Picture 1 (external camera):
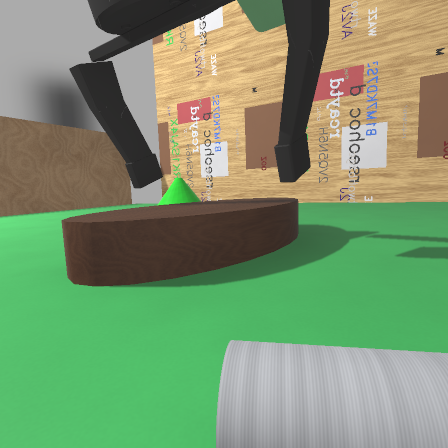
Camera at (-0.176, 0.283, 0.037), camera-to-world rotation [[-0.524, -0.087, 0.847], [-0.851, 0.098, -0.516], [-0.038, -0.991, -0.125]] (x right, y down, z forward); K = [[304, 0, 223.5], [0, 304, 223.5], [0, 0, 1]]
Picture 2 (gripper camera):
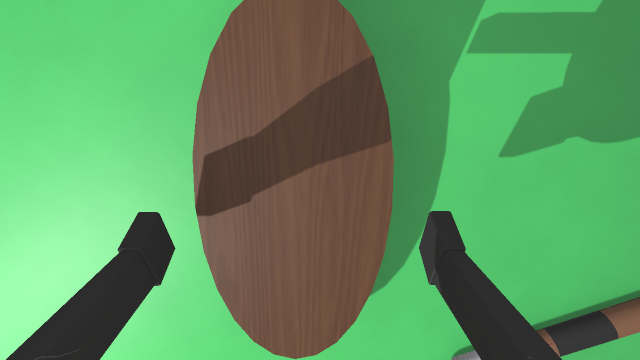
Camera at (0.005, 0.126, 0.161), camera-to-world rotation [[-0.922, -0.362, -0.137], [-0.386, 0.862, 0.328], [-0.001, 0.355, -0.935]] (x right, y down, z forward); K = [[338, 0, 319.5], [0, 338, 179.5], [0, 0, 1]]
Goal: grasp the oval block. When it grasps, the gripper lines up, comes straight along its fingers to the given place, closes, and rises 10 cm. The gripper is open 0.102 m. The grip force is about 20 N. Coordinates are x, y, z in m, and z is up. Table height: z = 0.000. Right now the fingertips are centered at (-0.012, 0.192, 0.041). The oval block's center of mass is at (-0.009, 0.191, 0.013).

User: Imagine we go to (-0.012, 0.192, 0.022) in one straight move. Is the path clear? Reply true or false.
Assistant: true
